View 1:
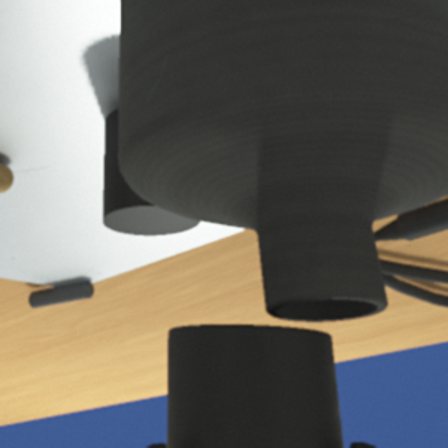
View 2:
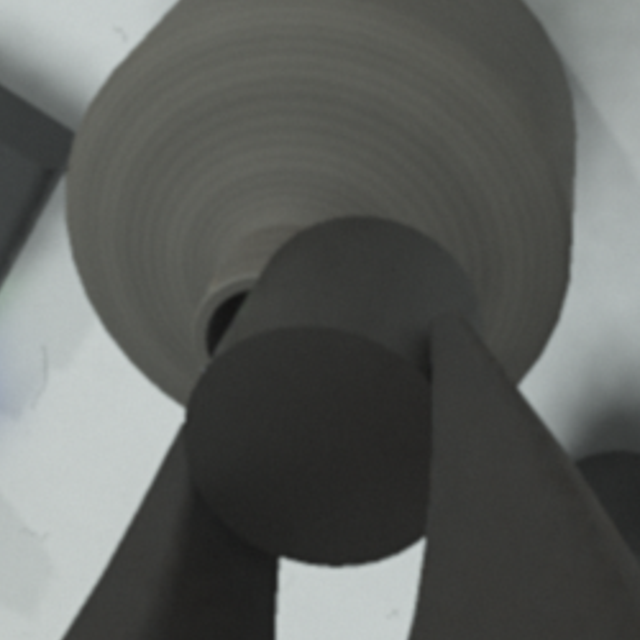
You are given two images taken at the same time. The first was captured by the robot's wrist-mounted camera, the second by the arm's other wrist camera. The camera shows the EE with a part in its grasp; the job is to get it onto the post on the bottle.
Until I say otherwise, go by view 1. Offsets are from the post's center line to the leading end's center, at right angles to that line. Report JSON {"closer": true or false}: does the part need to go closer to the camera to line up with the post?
{"closer": false}

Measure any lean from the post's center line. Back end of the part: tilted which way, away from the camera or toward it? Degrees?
Away from the camera, 4°

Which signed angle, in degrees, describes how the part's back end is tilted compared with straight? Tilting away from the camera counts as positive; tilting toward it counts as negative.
+4°

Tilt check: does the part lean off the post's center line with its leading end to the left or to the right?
right

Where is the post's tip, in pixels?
(326, 310)

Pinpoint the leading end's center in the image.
(248, 332)

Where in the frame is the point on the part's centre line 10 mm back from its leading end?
(252, 415)

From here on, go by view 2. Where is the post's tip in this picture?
(272, 348)

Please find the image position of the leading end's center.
(366, 324)

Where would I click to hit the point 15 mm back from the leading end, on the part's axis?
(340, 395)

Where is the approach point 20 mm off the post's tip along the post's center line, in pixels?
(227, 459)

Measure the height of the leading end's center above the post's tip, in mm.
3.0

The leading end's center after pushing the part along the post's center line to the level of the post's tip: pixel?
(370, 310)

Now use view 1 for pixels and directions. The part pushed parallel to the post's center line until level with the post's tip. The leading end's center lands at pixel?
(246, 310)

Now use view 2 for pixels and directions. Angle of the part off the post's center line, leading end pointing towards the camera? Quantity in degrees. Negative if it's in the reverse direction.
-5

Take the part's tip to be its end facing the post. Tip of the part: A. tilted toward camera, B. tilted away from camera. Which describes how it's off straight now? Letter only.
B

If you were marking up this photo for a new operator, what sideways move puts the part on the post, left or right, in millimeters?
Left, 8.5 mm

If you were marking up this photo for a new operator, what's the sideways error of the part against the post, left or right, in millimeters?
Right, 8.5 mm

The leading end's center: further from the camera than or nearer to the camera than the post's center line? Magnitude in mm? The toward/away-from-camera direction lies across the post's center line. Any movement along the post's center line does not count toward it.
8.7 mm nearer
